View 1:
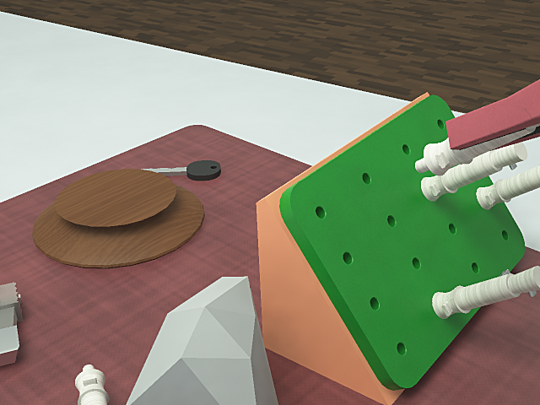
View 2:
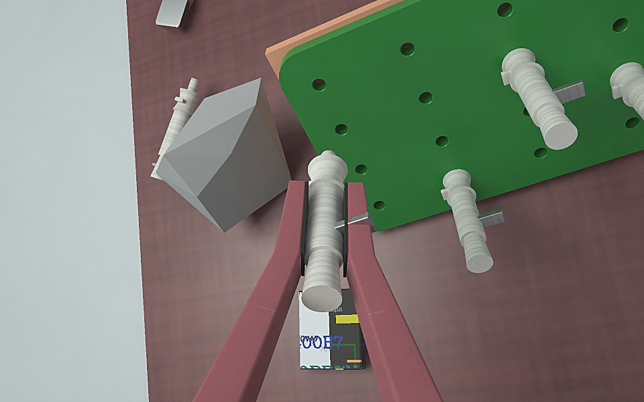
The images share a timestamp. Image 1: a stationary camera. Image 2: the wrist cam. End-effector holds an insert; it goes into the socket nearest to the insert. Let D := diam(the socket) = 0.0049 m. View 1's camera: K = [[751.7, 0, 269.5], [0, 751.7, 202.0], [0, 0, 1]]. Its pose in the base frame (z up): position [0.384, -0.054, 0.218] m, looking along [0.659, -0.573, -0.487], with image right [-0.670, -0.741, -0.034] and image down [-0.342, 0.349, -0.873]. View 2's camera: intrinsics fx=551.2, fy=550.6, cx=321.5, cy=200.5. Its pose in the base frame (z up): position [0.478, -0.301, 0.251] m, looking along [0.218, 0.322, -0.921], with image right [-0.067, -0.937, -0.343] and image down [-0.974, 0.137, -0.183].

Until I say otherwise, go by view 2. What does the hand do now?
Shift the insert 0.4 cm left and 0.1 cm farther from the camera. Then slide it straight in.
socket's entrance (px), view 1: (320, 212)
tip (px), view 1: (419, 167)
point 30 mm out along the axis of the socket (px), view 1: (374, 187)
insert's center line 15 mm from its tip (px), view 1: (452, 152)
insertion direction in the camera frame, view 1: [-0.61, 0.32, 0.73]
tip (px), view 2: (328, 156)
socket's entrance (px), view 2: (319, 85)
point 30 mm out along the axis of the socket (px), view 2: (316, 126)
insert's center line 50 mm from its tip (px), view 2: (322, 276)
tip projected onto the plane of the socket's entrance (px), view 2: (330, 83)
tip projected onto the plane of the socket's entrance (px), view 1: (328, 210)
